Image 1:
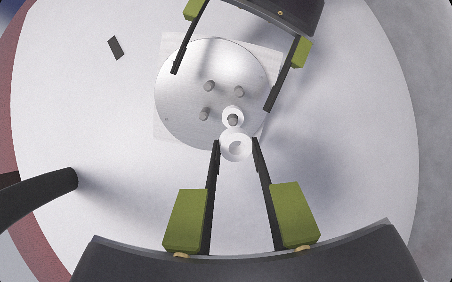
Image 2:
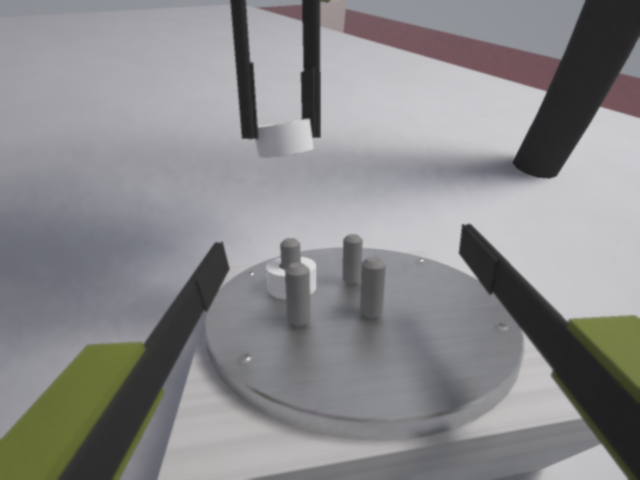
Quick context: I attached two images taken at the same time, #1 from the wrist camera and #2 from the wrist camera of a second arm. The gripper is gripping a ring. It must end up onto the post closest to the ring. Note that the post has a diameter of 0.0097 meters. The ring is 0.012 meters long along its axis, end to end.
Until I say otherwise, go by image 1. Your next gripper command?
Swing the ring's back end 8° to the left, pivoting on its leading end. Then guide it straight on.

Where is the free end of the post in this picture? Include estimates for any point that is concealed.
(233, 122)

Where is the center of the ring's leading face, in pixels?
(234, 140)

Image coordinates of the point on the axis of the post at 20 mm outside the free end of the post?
(233, 130)

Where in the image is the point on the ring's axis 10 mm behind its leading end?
(236, 146)

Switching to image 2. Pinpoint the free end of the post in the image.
(290, 239)

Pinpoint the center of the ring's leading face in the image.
(286, 152)

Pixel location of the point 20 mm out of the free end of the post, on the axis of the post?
(288, 197)

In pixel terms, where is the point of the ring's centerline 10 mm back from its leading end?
(281, 128)

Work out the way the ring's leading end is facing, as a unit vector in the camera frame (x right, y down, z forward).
[0.13, 0.92, 0.37]

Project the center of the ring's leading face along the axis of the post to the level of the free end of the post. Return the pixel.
(289, 239)

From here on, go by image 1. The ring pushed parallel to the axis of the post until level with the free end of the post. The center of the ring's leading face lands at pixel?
(233, 123)

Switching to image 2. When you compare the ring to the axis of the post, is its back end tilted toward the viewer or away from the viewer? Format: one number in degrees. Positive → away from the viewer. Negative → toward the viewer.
-2

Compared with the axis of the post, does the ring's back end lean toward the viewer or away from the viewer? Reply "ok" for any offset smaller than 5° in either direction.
ok
